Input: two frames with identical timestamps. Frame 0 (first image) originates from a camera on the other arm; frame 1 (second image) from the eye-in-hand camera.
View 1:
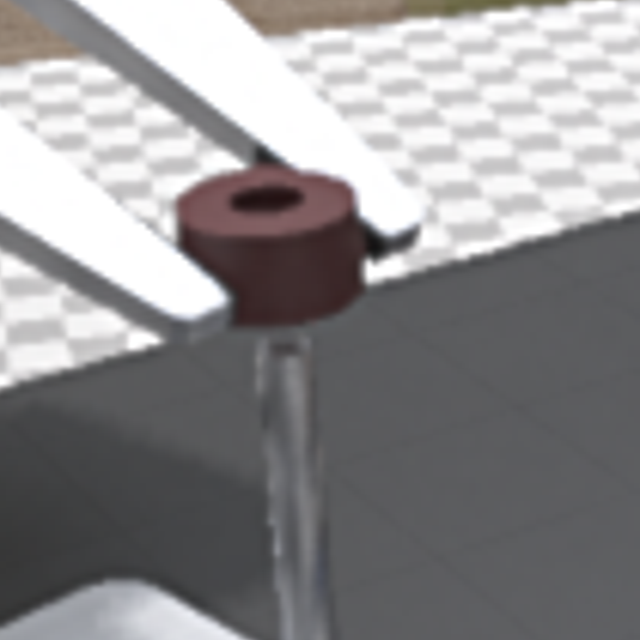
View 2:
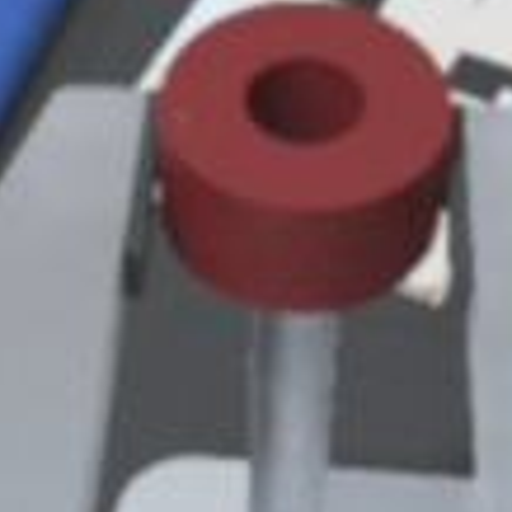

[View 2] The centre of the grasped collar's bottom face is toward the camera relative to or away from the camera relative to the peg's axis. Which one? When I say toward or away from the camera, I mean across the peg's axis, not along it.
toward
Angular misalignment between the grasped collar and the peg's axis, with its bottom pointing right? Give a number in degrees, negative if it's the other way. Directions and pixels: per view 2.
+0.2
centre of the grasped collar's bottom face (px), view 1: (274, 291)
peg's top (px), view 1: (283, 337)
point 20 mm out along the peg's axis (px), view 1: (268, 168)
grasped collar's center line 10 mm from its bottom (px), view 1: (267, 207)
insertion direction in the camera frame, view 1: [0.05, 0.90, 0.43]
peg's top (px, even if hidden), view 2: (298, 247)
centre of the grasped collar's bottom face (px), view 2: (300, 207)
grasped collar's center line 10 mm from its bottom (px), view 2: (305, 109)
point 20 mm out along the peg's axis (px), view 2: (308, 51)
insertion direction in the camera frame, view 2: [-0.01, 0.72, 0.69]
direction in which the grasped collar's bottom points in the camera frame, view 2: [-0.01, 0.72, 0.69]
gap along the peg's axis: 5.3 mm
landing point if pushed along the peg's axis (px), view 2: (298, 256)
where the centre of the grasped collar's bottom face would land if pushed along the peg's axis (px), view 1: (278, 335)
